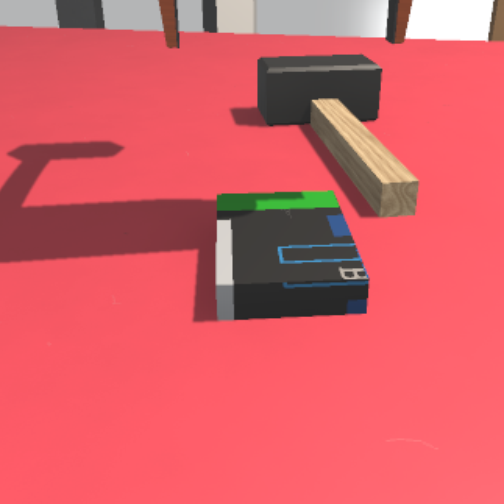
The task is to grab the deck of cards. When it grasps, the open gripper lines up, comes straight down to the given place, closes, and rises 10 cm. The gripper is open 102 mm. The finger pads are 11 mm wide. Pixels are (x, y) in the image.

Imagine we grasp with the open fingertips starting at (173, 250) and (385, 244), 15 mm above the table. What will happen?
It's held firmly, and lifts cleanly.
